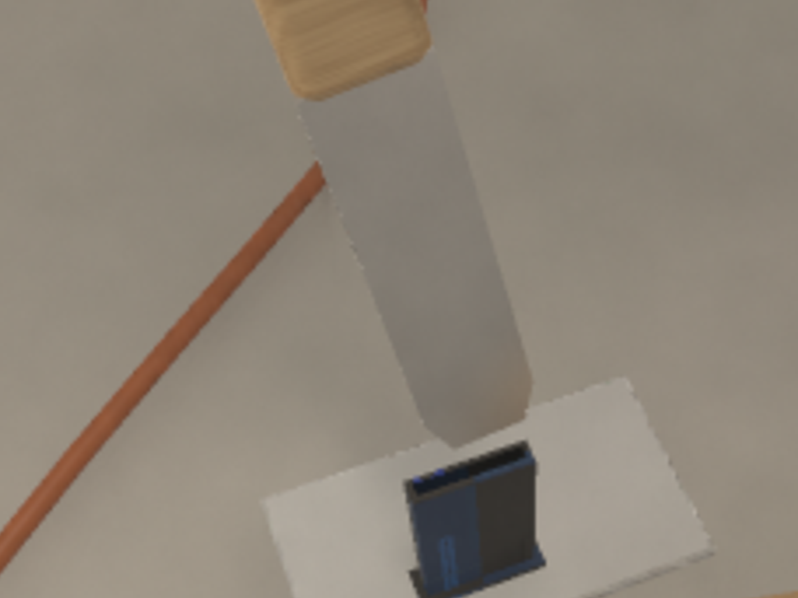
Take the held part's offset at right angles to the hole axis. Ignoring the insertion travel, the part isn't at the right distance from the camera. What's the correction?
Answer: Bring it closer to the camera.
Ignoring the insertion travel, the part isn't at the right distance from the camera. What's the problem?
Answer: It's too far from the camera.
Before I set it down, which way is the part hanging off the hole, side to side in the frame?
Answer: Right
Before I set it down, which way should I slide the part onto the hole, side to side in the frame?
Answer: Left
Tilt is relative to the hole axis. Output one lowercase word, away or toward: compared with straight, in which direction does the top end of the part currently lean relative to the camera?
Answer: away
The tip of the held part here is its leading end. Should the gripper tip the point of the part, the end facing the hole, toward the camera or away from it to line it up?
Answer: Away from it
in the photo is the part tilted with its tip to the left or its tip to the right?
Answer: right
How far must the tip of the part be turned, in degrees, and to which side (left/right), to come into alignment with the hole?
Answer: 12 degrees, left
